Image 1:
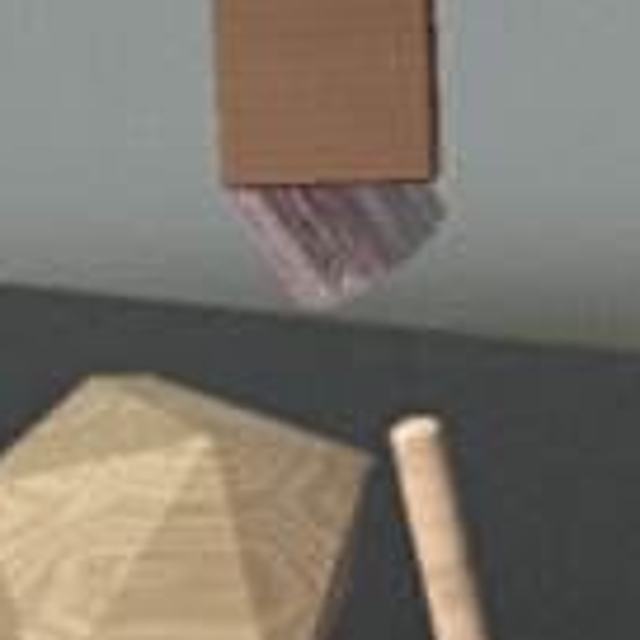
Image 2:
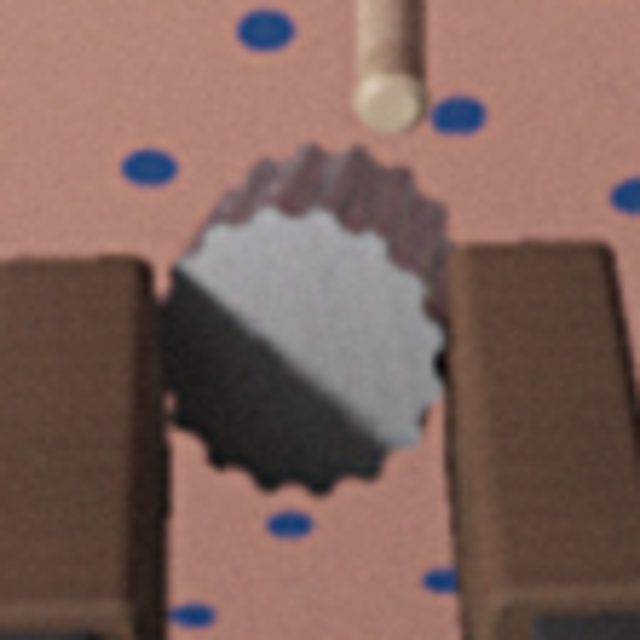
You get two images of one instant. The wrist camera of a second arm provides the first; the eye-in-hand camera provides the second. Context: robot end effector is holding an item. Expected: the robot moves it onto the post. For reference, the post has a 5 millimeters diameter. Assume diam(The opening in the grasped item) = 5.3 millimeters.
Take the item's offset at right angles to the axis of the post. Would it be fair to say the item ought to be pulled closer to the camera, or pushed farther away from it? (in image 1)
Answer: pushed
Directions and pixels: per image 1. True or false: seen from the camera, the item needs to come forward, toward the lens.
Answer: False
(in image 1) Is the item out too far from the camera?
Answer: No
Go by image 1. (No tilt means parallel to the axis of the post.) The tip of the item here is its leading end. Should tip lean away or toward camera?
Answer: toward
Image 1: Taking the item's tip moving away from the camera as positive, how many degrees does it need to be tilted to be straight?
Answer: -6°
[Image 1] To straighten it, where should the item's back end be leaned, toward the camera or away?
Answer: It should be leaned away from the camera.
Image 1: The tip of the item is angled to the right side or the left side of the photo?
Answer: It is angled to the right side.
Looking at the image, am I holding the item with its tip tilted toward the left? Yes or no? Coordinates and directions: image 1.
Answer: No
